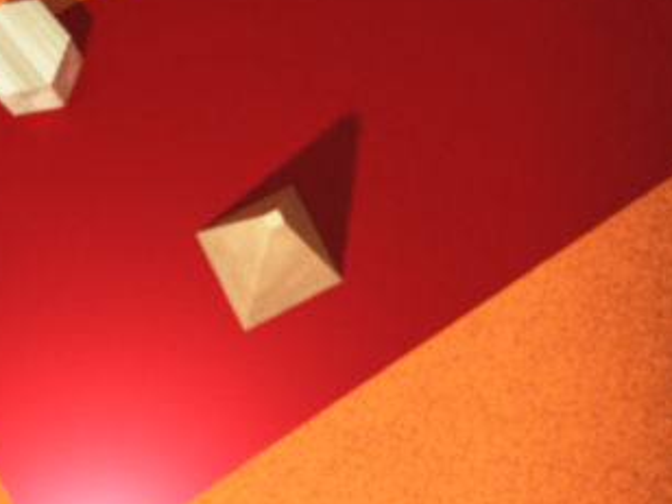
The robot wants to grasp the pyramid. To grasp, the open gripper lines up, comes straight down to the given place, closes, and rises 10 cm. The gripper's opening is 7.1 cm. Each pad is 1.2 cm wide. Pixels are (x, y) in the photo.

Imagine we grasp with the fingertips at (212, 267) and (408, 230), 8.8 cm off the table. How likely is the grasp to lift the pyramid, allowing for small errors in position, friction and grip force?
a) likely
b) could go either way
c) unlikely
b
